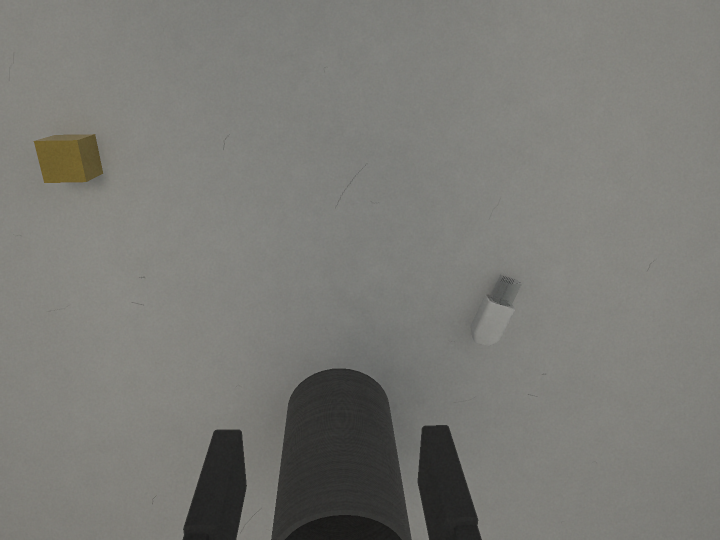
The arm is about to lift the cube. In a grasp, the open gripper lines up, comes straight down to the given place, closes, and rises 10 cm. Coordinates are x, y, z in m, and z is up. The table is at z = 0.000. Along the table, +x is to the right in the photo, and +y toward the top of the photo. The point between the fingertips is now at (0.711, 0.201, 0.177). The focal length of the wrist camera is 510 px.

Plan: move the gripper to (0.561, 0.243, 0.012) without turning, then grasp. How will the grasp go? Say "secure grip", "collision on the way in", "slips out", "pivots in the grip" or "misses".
collision on the way in

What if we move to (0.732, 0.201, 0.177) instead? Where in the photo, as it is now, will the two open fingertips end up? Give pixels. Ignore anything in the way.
(332, 455) and (504, 451)

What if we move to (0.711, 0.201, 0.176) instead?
(245, 456) and (418, 452)
